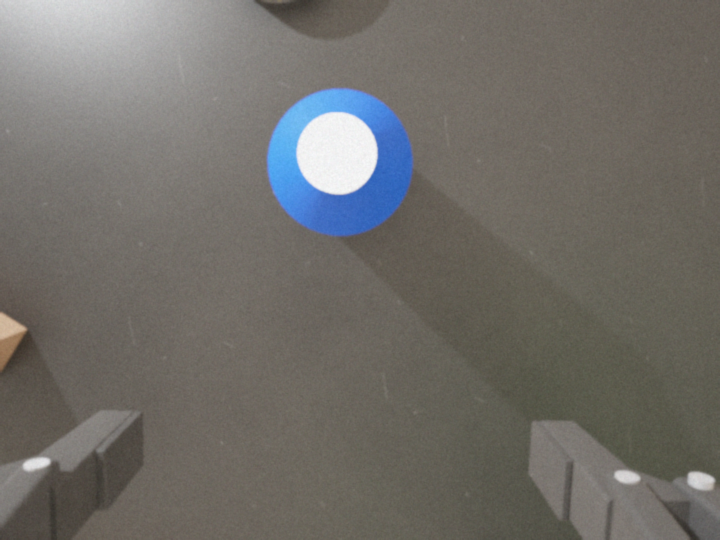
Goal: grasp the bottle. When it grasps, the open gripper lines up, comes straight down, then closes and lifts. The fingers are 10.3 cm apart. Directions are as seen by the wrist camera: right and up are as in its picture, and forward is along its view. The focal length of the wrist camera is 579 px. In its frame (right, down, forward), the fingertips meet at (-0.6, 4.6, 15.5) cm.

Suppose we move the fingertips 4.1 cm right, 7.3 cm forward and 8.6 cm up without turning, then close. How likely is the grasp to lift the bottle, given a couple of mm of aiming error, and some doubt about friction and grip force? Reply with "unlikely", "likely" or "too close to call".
unlikely

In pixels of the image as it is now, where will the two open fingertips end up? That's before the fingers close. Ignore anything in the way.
(317, 164) and (578, 172)
